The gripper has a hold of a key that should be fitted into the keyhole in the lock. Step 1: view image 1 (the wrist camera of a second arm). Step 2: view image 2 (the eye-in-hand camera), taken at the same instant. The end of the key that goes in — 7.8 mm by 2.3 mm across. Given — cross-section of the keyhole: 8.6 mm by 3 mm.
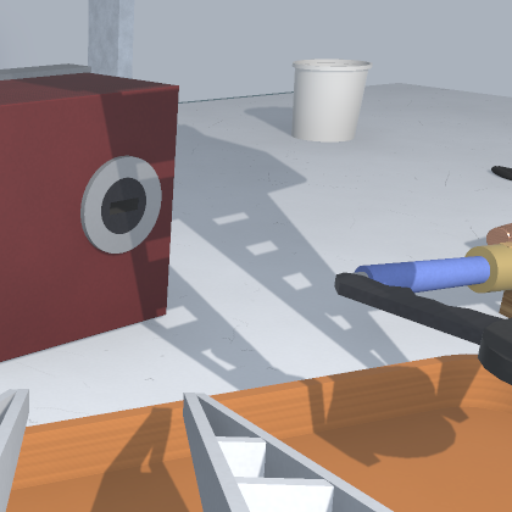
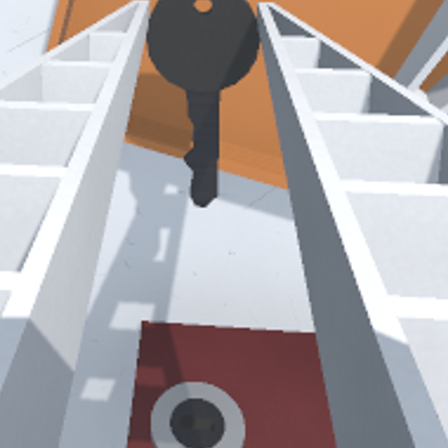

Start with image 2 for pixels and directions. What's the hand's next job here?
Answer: It's lined up and straight, so push it straight in.
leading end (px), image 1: (339, 279)
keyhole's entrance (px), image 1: (124, 206)
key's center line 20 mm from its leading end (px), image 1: (442, 314)
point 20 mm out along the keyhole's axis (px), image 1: (180, 225)
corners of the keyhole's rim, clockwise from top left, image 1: (110, 202), (138, 197), (137, 209), (109, 215)
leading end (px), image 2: (200, 203)
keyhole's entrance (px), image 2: (197, 423)
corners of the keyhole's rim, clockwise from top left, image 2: (180, 416), (214, 419), (214, 430), (180, 427)
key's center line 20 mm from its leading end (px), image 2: (201, 124)
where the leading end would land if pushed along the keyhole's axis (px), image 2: (197, 423)
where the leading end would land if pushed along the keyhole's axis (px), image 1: (124, 206)
